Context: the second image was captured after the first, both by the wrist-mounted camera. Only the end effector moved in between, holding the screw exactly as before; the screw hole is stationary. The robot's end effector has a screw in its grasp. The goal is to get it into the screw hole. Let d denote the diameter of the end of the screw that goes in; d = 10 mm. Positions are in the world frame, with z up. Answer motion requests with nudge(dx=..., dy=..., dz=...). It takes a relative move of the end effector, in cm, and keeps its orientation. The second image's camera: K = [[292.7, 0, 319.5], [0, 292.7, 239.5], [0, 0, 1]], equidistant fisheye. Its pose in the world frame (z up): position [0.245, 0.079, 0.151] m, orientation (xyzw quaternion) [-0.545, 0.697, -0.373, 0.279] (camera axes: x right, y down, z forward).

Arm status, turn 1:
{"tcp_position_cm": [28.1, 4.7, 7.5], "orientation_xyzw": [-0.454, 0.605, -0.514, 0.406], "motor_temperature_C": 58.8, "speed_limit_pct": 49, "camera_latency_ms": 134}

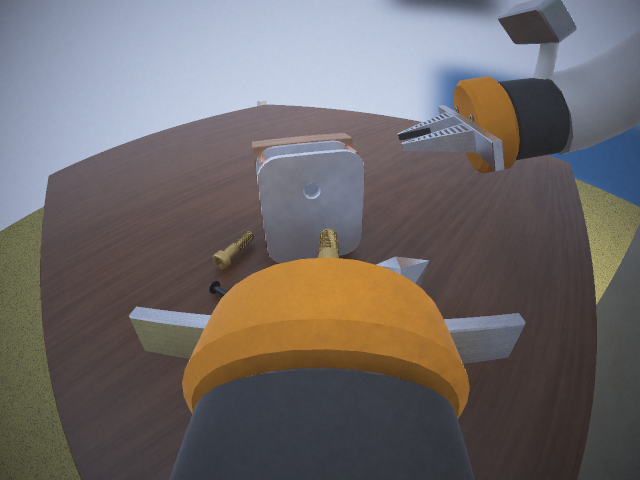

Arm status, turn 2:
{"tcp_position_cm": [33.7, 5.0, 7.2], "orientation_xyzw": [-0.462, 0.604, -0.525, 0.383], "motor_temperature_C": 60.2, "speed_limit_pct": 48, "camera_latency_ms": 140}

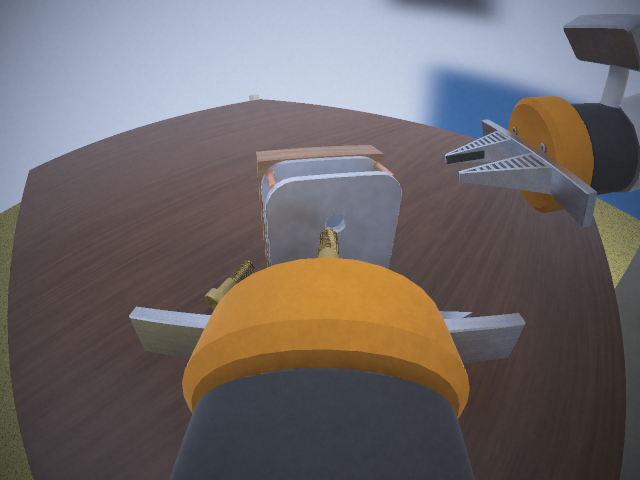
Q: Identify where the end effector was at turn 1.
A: [28.1, 4.7, 7.5]
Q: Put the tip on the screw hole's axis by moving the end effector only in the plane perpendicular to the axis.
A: nudge(dx=0.0, dy=-0.7, dz=0.1)
